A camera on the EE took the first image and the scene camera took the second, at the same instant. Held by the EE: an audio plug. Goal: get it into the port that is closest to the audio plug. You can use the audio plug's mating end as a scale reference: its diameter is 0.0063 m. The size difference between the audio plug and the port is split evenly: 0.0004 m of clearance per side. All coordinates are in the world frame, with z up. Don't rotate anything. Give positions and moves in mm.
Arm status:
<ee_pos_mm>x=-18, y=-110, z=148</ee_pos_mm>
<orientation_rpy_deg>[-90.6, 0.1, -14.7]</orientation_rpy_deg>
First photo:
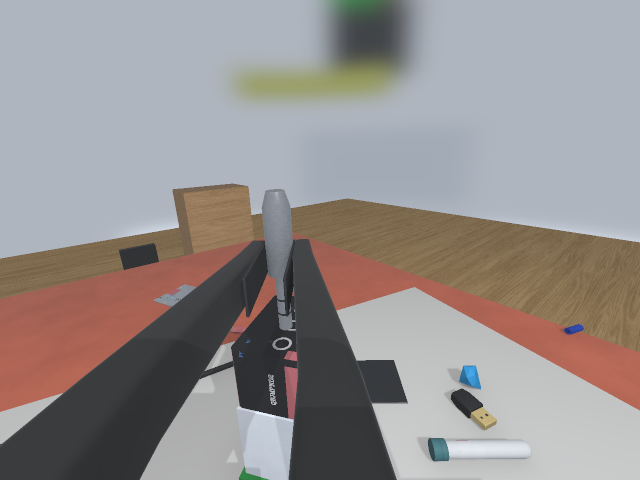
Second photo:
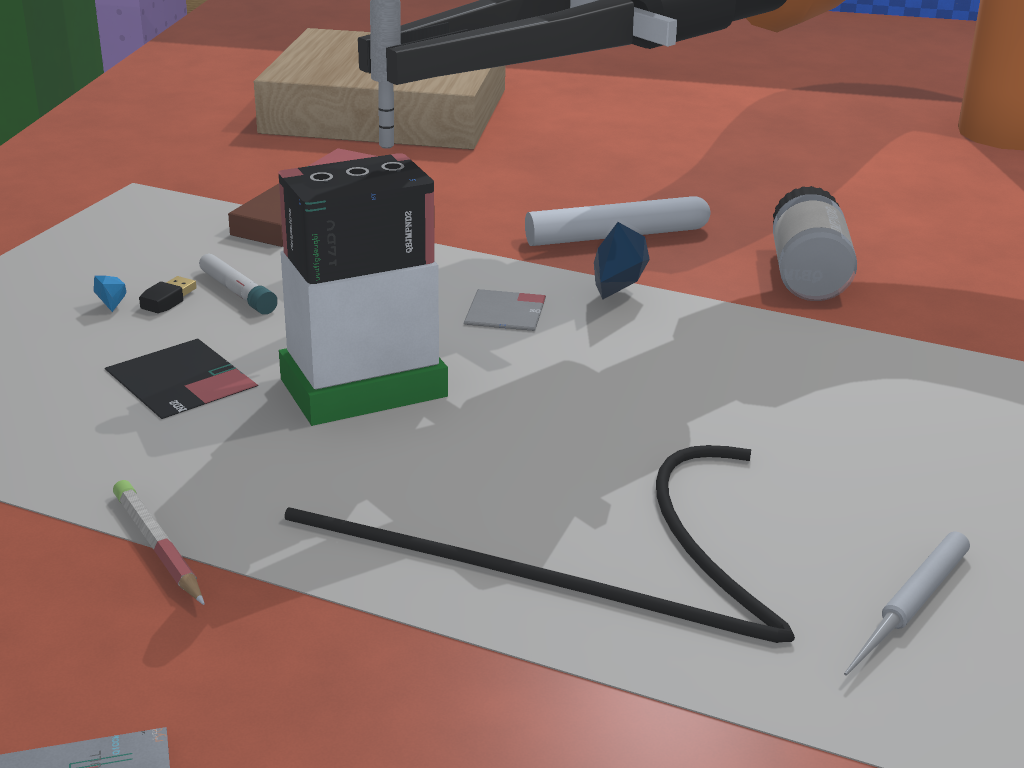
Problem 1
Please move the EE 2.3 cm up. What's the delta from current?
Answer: x=0, y=0, z=23

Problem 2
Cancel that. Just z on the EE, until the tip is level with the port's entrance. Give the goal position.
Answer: x=-18, y=-110, z=140
